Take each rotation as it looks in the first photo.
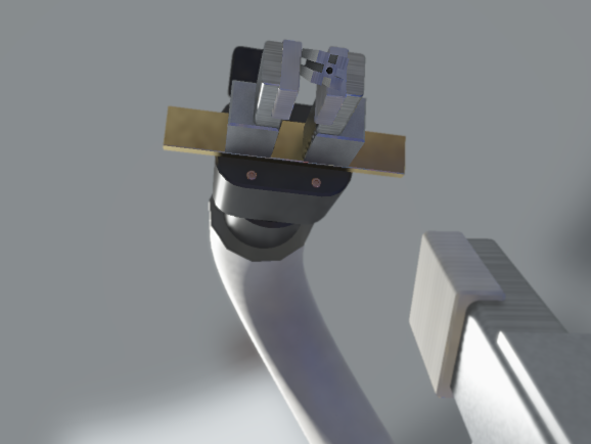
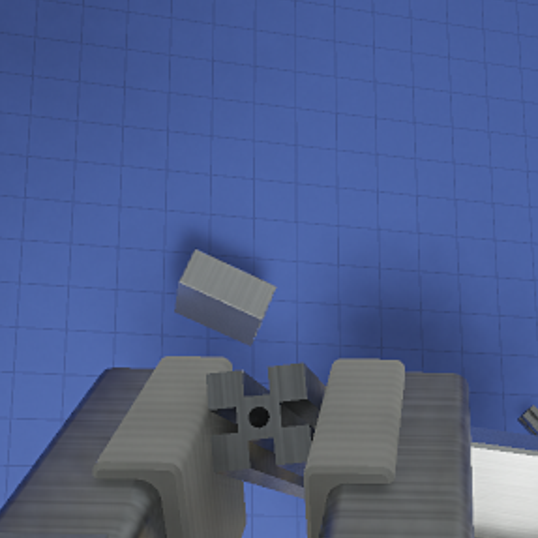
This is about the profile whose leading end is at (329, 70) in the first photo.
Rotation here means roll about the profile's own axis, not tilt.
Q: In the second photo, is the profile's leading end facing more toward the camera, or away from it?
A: Away
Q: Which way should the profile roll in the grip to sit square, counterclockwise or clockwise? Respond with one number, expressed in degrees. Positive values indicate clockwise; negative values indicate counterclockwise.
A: -7.3
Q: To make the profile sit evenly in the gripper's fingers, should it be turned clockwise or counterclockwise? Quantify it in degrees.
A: 7.3 degrees counterclockwise
